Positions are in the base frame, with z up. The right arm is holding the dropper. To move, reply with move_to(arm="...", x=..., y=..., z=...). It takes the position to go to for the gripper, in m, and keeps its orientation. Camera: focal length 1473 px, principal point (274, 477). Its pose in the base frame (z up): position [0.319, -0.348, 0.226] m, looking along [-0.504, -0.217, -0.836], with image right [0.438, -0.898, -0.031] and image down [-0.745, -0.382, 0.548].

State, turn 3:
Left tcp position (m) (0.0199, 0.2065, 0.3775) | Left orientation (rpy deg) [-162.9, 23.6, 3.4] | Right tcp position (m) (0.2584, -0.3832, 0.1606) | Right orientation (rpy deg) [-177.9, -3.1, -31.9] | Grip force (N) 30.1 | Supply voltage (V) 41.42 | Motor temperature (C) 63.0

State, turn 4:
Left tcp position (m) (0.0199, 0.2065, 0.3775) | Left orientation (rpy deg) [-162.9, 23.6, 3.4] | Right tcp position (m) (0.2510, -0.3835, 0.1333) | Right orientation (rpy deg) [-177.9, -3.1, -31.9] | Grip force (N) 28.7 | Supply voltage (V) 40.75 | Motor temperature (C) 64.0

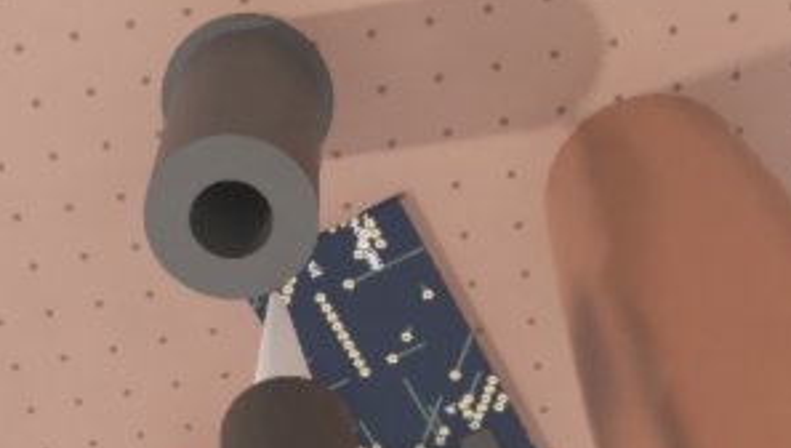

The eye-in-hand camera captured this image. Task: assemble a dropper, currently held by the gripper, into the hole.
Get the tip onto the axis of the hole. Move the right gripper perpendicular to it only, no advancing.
move_to(arm="right", x=0.2578, y=-0.3736, z=0.1333)
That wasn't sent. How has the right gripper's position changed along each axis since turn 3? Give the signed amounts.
(-0.0074, -0.0003, -0.0273)
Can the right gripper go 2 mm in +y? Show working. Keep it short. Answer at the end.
Now at (0.2510, -0.3835, 0.1333)
Move by (0.0000, 0.0020, 0.0000)
x: 0.2510 + 0.0000 = 0.2510
y: -0.3835 + 0.0020 = -0.3815
z: 0.1333 + 0.0000 = 0.1333
Answer: move_to(arm="right", x=0.2510, y=-0.3815, z=0.1333)
